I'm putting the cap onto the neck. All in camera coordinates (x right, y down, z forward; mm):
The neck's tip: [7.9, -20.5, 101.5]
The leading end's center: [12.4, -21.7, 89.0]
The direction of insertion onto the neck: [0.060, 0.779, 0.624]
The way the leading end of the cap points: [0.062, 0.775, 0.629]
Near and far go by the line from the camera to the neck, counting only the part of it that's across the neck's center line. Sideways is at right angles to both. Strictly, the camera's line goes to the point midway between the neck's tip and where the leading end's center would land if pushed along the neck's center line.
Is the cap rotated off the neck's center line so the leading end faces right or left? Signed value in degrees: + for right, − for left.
0
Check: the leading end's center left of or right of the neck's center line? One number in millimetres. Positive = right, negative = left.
5.7
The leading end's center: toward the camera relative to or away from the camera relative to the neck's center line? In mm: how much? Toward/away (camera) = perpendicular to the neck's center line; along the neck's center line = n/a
toward, 8.6 mm
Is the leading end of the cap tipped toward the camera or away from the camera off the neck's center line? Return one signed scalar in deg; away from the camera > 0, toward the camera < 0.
0
